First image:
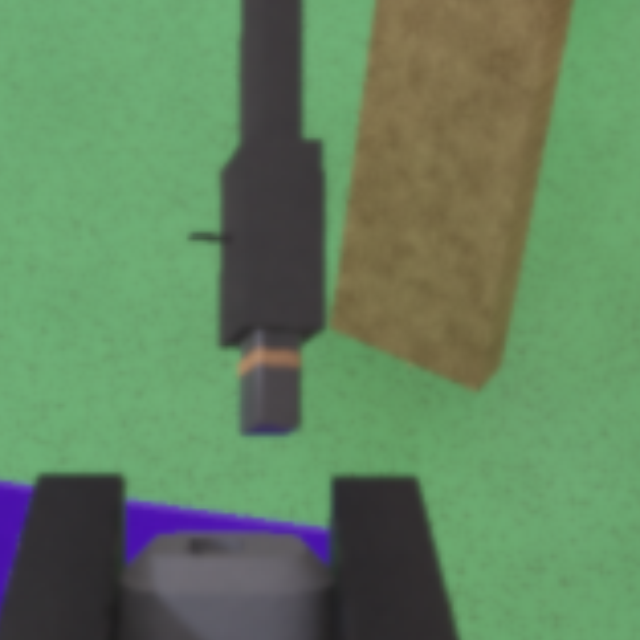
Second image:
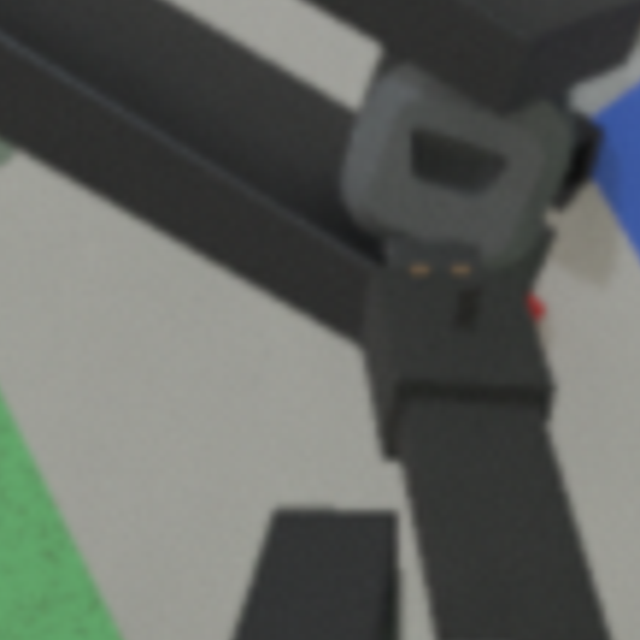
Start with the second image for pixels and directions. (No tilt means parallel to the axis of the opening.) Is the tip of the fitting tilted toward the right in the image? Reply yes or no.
no

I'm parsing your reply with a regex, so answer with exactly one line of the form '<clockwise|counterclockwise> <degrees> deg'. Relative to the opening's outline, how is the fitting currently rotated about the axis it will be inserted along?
counterclockwise 11 deg

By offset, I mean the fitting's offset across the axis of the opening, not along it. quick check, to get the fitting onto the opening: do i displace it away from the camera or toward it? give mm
toward the camera, 4 mm

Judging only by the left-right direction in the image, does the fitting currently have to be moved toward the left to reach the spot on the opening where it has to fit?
No

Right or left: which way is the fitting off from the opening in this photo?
It's off to the left.

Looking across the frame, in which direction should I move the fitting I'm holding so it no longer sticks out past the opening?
To the right.

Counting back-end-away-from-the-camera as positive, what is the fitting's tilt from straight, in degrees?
2 degrees

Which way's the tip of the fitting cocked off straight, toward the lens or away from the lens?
Toward

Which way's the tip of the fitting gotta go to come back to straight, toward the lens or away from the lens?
Away
